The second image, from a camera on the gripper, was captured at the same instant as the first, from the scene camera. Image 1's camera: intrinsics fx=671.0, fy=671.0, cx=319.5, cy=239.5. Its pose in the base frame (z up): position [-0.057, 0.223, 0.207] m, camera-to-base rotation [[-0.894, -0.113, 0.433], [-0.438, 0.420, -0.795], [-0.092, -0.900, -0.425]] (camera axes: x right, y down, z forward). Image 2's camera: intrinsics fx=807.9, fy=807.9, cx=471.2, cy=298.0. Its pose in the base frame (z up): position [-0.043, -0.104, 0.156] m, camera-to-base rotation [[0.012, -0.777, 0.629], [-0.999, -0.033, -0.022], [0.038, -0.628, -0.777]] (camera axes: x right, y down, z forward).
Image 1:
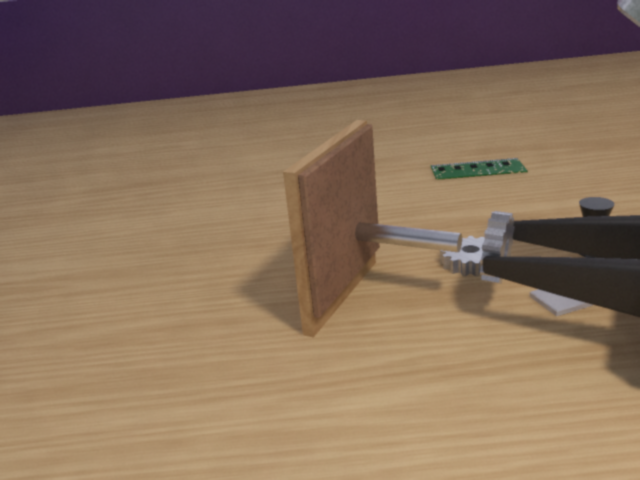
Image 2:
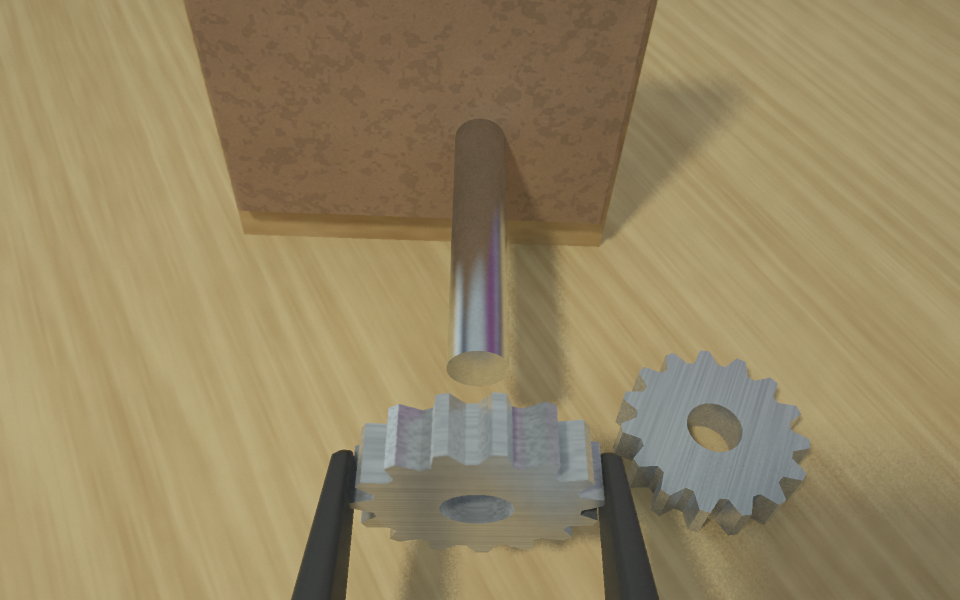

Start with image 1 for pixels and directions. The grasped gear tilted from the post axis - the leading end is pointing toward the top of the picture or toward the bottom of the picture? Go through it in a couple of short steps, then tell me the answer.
Leading end at (488, 246)
10 mm back along its center line: (507, 248)
If it were straight, that would be at (507, 248)
The difference has a component of 0.7 px toward the bottom of the picture
At about 1.84 px/mm, that's 0.7 / 1.84 = 0.4 mm
Its rear end leans asin(0.4 / 10) = 2° that way, so its leading end points toward the top of the picture
=> up
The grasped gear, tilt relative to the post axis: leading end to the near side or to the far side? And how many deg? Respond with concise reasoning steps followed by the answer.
If it were straight, the grasped gear would be seen about 78° from end-on
It's seen about 80° from end-on
Its rear end leans 80 - 78 = 2° to the far side, so its leading end points to the near side
=> 2° to the near side
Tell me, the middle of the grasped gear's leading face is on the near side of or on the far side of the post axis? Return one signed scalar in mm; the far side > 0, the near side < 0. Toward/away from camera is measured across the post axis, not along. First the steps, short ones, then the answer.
Image 1: leading end at (488, 246), post at (459, 242)
Image 2: leading end at (477, 452), post at (477, 369)
Let g be the gap along the axis, d the offset away from image 1's camera, and s the offset downward in image 1
s ≈ -0.2 mm
In image 1 it looks 15.7 mm out along the axis: 0.97 g + 0.24 d = 15.7
In image 2 it looks 0.0 mm across the axis (right is positive): 0.87 d - 0.49 s = 0.0
Solving: g = 16.2 mm, d = -0.1 mm
=> -0.1
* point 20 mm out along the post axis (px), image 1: (495, 247)
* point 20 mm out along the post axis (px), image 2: (477, 474)
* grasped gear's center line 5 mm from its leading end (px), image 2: (477, 481)
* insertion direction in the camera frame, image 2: [0.01, -0.78, 0.63]
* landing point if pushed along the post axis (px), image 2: (478, 368)
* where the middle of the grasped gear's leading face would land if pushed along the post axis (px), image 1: (459, 242)
